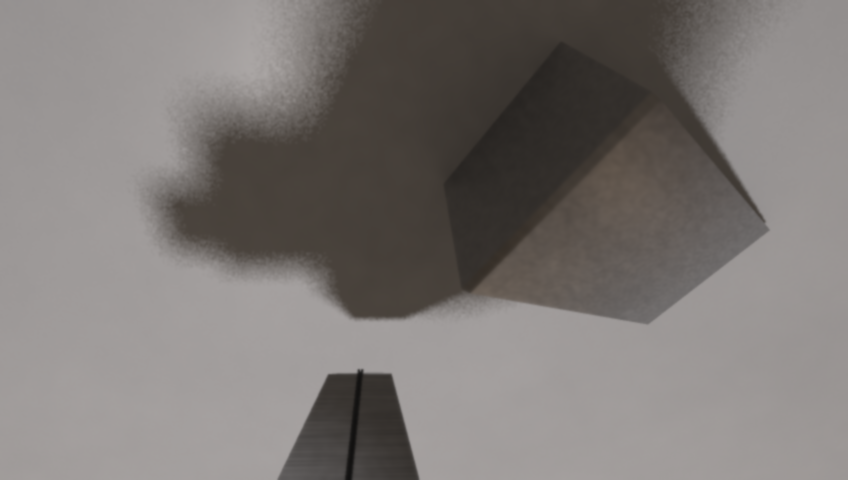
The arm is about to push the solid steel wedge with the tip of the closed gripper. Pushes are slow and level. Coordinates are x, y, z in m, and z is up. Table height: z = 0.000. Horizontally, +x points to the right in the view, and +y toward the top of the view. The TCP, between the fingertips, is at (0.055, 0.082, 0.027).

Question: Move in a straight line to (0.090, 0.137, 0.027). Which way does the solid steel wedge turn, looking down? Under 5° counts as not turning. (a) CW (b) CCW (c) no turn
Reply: a

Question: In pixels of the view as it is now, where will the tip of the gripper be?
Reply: (519, 196)

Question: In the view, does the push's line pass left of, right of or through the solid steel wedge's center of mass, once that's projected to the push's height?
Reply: Left of it
